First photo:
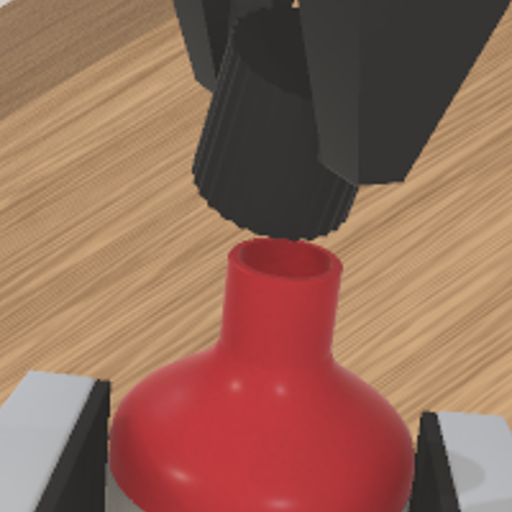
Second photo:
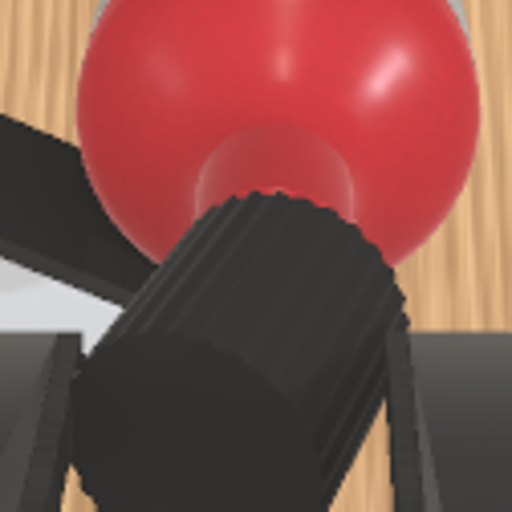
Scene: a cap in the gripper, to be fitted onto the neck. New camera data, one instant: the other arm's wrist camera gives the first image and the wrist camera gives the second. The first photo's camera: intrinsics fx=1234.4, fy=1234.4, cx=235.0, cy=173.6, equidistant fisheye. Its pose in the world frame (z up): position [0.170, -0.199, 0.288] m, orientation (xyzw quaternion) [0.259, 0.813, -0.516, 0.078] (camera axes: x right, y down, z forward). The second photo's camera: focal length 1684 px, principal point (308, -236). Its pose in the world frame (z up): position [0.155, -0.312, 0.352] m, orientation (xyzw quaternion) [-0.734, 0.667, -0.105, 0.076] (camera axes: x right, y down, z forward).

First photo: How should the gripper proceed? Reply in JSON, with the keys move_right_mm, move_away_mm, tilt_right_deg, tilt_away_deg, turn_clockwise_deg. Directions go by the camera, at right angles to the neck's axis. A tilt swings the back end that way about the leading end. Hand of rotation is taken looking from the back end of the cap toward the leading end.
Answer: {"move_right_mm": 2.5, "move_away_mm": -0.2, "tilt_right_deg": -10, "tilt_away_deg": 18, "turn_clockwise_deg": 0}
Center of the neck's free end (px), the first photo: (285, 258)
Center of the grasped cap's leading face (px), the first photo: (271, 185)
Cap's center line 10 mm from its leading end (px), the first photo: (296, 114)
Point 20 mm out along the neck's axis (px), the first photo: (305, 88)
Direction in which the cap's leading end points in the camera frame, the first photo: [-0.25, 0.77, 0.59]
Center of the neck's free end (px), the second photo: (272, 265)
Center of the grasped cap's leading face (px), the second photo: (289, 304)
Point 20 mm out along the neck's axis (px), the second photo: (266, 432)
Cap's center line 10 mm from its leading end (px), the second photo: (236, 386)
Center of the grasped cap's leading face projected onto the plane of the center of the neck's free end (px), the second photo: (291, 241)
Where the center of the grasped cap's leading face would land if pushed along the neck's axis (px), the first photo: (263, 255)
